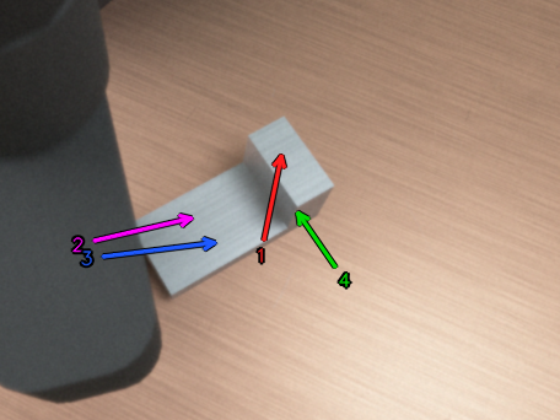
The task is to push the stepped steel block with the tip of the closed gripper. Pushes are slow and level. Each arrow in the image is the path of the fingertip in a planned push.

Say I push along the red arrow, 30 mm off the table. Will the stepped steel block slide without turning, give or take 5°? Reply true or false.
false
